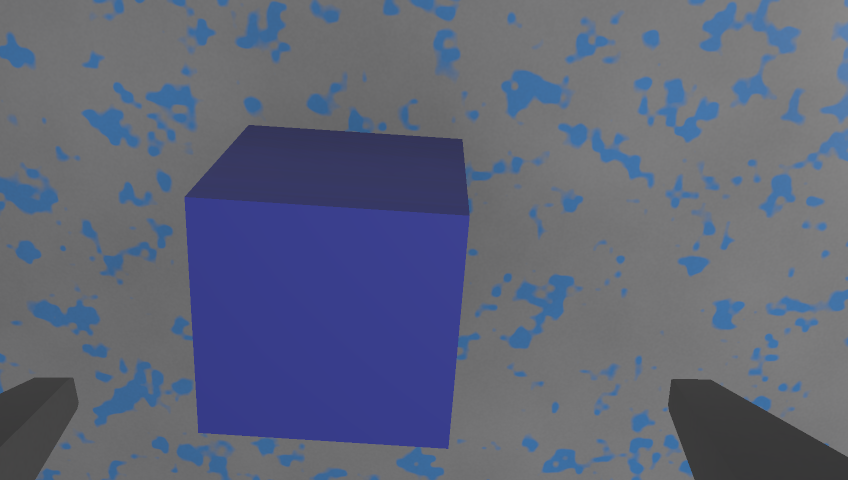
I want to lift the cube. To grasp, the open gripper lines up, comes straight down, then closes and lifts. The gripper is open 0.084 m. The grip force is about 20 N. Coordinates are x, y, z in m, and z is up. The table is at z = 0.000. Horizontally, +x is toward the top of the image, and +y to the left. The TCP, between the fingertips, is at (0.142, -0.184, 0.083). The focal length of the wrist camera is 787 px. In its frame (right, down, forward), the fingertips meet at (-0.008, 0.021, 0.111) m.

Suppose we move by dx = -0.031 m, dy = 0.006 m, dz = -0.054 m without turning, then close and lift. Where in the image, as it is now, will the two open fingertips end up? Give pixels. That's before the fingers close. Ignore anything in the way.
(176, 372) and (556, 373)

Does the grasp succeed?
Yes
